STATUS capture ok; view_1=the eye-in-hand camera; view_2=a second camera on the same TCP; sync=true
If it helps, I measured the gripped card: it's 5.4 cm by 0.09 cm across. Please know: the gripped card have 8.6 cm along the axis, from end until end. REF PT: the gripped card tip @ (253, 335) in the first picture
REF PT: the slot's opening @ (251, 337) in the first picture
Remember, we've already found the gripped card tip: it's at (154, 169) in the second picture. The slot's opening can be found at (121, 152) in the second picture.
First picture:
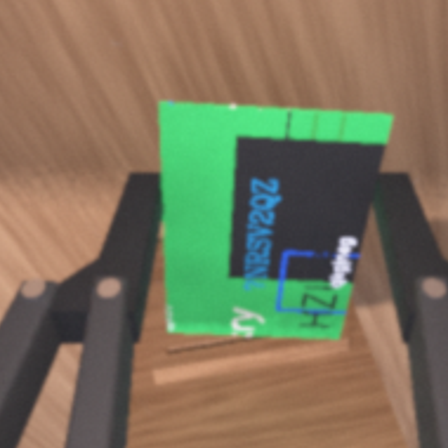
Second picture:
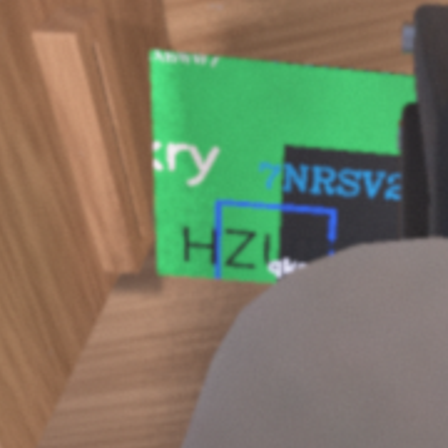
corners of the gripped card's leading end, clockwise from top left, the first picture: (172, 330), (334, 337), (334, 339), (171, 332)
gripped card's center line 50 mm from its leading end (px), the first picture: (265, 220)
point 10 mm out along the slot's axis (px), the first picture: (251, 318)
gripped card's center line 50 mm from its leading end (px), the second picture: (389, 189)
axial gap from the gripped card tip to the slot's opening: 0.9 cm
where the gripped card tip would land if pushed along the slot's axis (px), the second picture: (111, 168)
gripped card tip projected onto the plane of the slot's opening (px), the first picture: (253, 351)

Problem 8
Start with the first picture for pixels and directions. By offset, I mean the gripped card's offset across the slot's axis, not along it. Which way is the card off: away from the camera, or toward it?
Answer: toward

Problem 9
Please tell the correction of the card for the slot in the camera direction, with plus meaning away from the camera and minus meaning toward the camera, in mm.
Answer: +5 mm

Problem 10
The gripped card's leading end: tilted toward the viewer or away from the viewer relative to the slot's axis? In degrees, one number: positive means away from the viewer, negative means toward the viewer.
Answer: -1.2

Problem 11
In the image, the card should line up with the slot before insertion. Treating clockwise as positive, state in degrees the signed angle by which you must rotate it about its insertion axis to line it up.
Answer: -10.8°

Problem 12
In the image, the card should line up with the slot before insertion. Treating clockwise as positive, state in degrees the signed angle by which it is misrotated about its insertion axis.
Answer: +10.8°
